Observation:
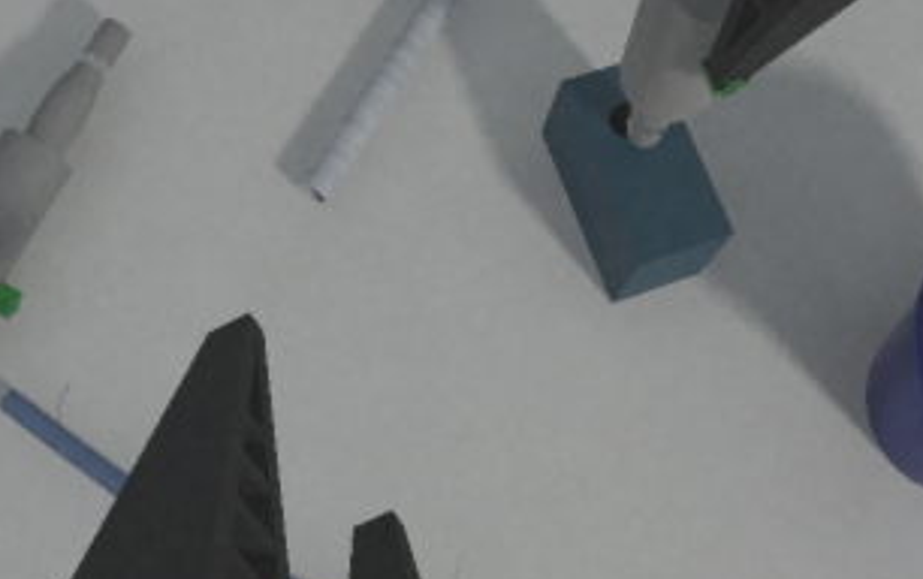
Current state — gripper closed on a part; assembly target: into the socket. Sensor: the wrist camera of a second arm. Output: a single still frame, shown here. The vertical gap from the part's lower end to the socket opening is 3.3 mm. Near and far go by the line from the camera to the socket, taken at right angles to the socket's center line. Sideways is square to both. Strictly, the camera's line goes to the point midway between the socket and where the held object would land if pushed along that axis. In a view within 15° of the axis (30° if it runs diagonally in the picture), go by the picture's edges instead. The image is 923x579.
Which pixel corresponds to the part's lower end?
(643, 130)
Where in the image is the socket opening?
(628, 120)
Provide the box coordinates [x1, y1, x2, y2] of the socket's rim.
[609, 103, 647, 138]
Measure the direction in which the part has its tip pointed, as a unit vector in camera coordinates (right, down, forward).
[0.11, 0.28, 0.96]
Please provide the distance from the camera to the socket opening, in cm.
25.0 cm
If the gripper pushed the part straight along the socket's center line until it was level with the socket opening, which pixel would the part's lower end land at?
(639, 137)
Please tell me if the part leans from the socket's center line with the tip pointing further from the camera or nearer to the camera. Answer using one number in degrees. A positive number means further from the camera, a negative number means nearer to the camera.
9
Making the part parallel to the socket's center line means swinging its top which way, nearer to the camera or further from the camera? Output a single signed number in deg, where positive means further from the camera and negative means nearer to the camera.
9
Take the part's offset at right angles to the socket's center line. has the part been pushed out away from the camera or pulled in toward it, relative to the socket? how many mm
pulled in toward the camera, 1.9 mm
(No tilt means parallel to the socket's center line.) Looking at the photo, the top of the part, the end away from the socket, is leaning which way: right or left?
left
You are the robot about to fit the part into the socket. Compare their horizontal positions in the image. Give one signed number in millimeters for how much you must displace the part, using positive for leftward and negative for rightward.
+3.3 mm
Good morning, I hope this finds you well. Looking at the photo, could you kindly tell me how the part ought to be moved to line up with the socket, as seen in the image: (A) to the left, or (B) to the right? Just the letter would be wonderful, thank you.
A
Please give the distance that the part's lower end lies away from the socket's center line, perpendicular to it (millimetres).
3.8
